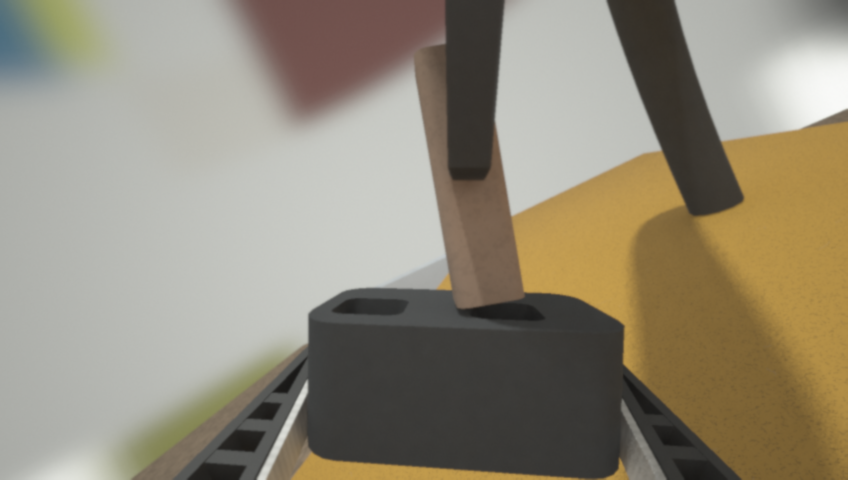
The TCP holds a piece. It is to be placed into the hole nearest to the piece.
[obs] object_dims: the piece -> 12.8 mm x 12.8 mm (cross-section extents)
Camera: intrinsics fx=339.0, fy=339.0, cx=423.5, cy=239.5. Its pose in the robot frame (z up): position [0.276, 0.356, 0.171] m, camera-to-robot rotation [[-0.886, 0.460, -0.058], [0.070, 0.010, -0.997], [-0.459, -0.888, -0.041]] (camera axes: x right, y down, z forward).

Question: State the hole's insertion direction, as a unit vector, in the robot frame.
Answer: [0.47, -0.03, -0.88]
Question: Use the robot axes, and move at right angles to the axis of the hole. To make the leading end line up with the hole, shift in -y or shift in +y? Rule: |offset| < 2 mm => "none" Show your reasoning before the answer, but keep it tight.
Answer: Move right ≈ 3.3 mm, along [-0.84, 0.28, -0.46]
Move away from the camera ≈ 0.6 mm, along [-0.26, -0.96, -0.11]
y: 3.3 × 0.28 + 0.6 × -0.96 = 0.3 mm
So: none
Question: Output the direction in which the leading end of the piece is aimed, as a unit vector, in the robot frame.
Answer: [0.30, 0.00, -0.95]
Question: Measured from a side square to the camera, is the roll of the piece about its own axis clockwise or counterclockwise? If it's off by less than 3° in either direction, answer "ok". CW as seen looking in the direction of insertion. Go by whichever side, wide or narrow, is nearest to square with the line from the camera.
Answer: counterclockwise
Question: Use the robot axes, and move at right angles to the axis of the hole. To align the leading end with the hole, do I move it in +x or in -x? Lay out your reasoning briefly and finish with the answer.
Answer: Move right ≈ 3.3 mm, along [-0.84, 0.28, -0.46]
Move away from the camera ≈ 0.6 mm, along [-0.26, -0.96, -0.11]
x: 3.3 × -0.84 + 0.6 × -0.26 = -2.9 mm
So: -x
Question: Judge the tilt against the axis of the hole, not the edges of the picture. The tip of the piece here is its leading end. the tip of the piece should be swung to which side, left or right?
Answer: left
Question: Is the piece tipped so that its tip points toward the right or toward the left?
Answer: Its tip points toward the right.
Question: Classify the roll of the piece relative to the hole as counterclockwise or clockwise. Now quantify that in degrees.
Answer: 4° counterclockwise
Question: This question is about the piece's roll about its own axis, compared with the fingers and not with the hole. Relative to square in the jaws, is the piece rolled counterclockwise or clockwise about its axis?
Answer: counterclockwise
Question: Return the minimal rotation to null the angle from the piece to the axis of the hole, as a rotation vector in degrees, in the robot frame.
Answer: [-2, -11, -1]
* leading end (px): (486, 297)
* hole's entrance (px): (503, 310)
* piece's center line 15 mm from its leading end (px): (474, 222)
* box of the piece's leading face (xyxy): [452, 286, 528, 309]
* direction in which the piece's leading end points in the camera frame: [0.17, 0.99, 0.02]
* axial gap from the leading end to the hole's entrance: 2.6 mm
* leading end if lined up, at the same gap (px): (503, 297)
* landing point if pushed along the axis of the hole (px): (486, 310)
